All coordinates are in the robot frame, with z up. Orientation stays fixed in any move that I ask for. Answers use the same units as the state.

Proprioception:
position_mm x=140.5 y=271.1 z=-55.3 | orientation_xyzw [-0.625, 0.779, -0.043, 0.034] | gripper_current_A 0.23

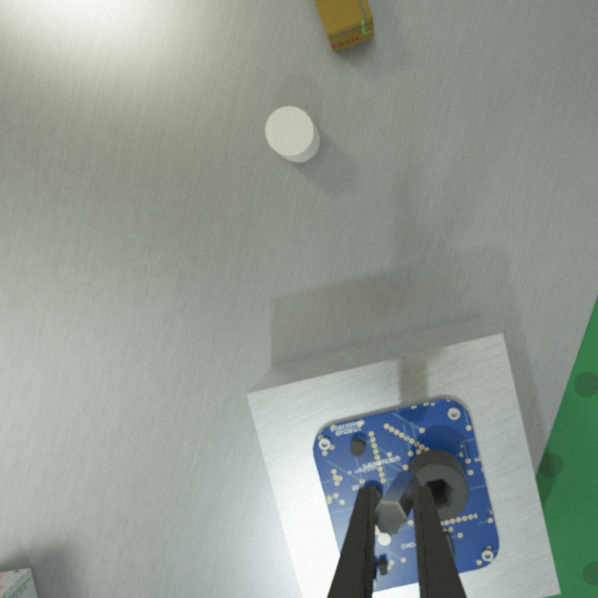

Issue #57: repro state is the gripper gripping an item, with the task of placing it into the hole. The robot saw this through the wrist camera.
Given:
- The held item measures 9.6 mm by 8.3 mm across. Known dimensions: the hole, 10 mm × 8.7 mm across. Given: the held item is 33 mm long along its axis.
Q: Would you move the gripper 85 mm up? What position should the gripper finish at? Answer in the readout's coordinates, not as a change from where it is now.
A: x=140.5 y=271.1 z=29.7
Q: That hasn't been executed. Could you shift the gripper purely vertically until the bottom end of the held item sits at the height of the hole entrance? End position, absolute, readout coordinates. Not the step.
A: x=140.5 y=271.1 z=-64.0
